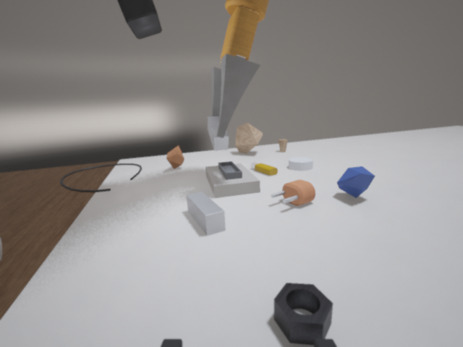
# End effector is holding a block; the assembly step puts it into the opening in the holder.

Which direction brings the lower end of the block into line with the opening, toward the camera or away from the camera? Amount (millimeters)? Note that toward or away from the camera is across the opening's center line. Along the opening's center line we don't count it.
Hard to tell from this view: somewhere between 4.0 mm toward and 20.0 mm away. I'd look again from closer, or from another side.

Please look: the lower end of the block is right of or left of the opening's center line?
left

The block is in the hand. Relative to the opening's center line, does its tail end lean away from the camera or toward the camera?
toward

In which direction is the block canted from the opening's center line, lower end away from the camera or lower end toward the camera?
away

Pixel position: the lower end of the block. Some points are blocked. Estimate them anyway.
(217, 139)

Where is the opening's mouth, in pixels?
(229, 166)

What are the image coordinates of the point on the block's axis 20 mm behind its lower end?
(217, 125)

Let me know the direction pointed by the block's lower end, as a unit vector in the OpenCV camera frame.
[-0.04, 0.79, 0.61]

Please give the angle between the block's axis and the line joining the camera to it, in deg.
61 deg

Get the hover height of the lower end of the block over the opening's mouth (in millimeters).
40.7 mm

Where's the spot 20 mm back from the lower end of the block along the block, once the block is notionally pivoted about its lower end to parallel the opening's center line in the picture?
(216, 124)

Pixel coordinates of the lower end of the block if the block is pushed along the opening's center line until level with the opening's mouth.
(219, 167)
